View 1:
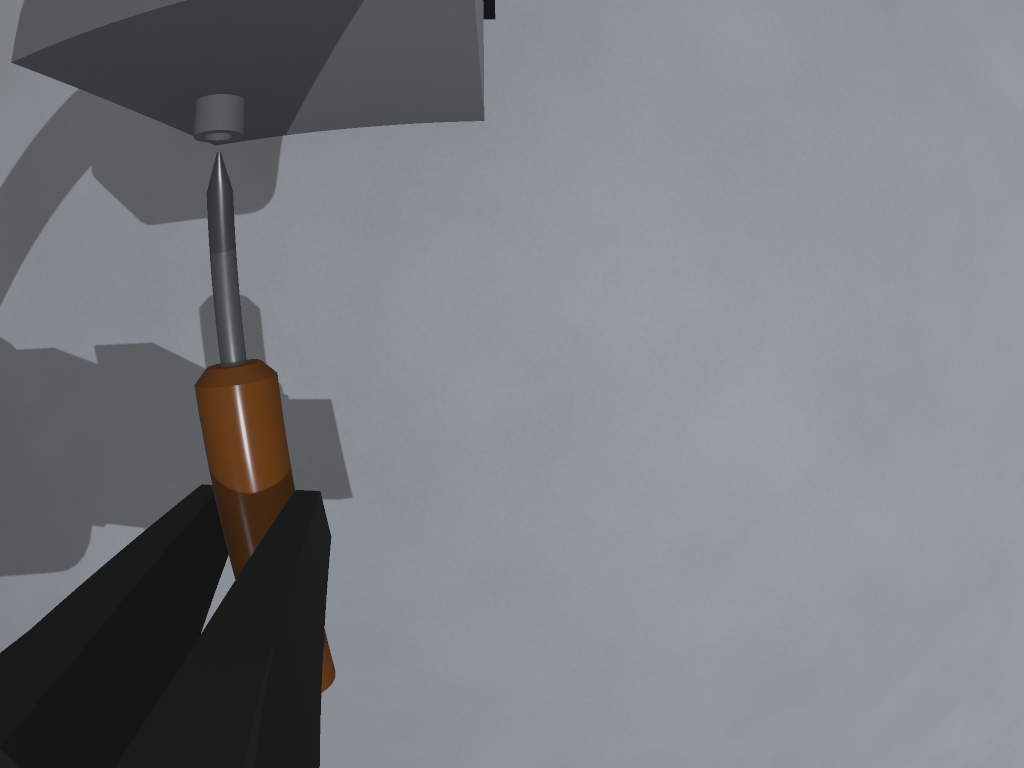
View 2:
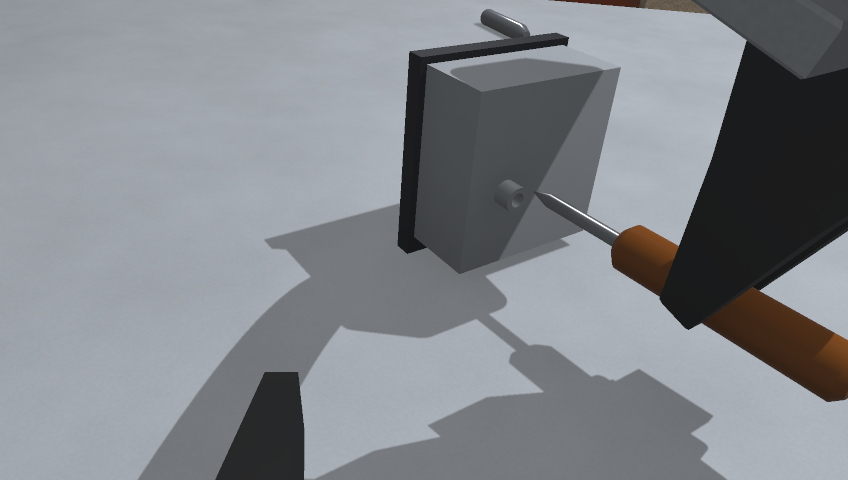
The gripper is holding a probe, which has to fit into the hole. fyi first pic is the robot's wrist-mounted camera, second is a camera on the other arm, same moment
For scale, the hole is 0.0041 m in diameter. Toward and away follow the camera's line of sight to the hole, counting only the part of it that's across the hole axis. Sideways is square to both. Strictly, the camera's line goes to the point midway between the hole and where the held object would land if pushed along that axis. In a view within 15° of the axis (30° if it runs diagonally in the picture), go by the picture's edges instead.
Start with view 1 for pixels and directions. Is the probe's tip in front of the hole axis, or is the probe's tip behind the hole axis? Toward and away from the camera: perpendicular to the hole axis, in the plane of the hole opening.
In front
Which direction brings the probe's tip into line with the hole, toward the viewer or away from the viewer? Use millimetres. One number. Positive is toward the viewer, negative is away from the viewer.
-4
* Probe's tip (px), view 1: [218, 152]
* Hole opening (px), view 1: [218, 136]
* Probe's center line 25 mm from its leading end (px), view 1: [230, 336]
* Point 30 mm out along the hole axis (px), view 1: [222, 346]
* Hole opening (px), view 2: [517, 200]
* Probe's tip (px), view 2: [534, 191]
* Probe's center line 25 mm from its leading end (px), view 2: [609, 236]
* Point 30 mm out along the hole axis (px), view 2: [602, 254]
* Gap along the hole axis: 3 mm
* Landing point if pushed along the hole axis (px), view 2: [525, 186]
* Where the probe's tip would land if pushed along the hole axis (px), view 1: [219, 128]
